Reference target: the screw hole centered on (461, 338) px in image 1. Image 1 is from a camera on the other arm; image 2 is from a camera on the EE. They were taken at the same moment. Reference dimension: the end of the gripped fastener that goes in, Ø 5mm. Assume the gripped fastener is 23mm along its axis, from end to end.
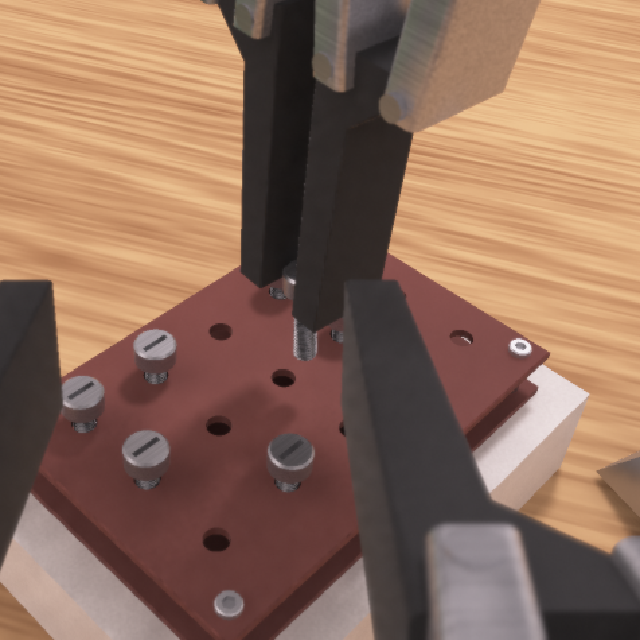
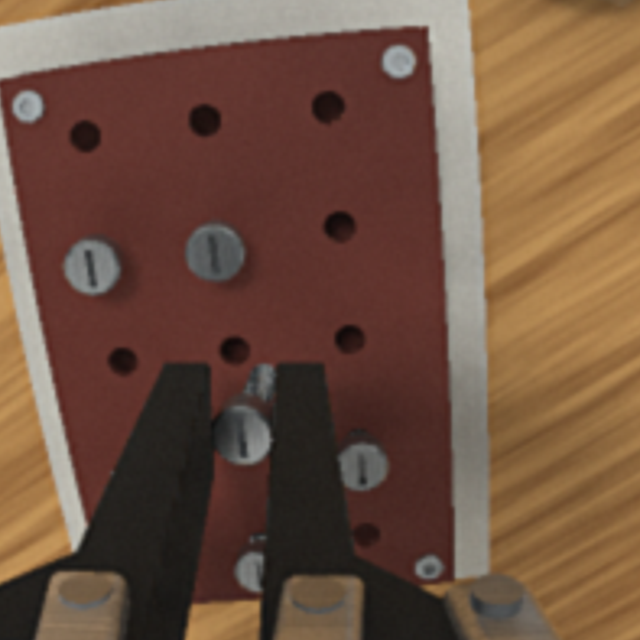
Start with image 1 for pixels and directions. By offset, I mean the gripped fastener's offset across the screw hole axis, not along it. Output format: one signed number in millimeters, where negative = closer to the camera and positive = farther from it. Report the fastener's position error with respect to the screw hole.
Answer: -28.0
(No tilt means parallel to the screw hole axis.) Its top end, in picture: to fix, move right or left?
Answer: right
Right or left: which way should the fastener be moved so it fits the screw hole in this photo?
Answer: right
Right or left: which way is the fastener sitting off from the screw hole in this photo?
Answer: left
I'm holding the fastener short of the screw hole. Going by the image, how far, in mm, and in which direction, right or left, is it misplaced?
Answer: 34.4 mm, left
